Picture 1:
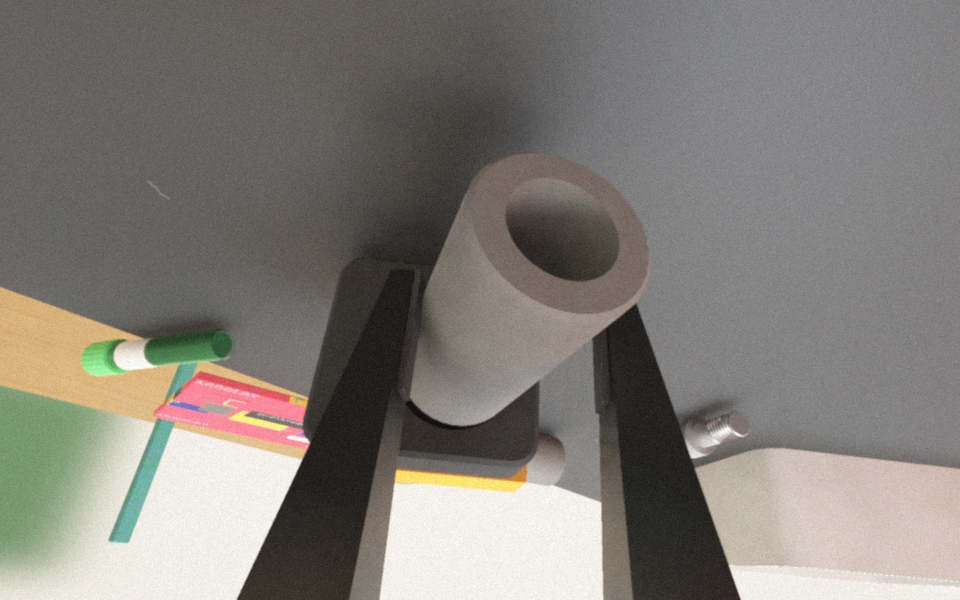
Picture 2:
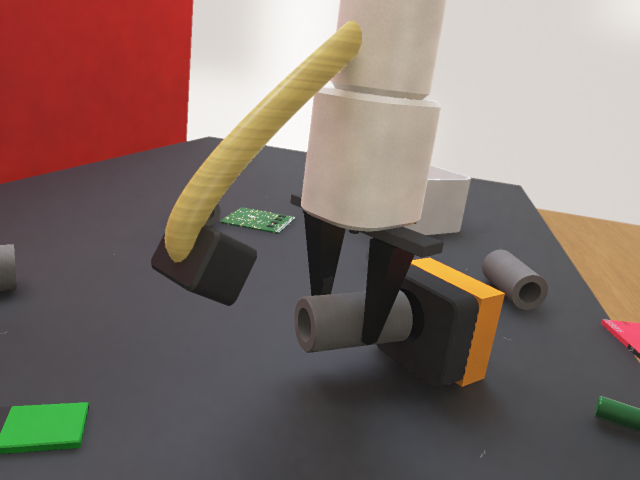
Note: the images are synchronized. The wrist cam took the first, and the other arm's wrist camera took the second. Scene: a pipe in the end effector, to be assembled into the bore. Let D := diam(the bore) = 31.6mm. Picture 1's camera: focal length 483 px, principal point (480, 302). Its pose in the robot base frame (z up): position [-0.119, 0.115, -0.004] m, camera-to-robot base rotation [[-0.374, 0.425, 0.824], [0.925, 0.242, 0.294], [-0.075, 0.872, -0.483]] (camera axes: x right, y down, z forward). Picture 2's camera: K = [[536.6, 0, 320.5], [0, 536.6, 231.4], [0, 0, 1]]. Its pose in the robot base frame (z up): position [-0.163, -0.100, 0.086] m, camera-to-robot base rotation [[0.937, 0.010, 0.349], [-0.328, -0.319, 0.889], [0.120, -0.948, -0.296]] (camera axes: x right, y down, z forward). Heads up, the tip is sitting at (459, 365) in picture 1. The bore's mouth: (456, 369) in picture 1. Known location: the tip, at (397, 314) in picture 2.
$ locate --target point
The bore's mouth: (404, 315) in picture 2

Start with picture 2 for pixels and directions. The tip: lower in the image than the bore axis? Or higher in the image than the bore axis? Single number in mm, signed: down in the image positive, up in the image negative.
-1.0
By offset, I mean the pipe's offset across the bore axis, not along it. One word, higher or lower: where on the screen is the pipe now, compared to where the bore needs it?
higher
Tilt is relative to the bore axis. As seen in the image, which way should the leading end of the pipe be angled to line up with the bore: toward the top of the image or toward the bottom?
top
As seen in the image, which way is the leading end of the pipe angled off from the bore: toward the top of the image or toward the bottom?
bottom
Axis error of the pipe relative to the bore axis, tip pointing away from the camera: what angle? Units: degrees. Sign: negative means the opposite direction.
-9.5
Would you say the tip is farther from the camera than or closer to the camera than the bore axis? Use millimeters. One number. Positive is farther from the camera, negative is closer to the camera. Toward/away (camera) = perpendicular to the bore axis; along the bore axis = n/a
0.0
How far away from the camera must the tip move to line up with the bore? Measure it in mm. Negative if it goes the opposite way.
0.0
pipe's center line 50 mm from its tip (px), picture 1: (538, 260)
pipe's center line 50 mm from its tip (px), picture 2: (320, 323)
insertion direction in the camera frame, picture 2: [0.81, -0.08, 0.58]
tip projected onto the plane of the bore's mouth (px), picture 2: (404, 313)
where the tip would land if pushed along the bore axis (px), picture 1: (457, 372)
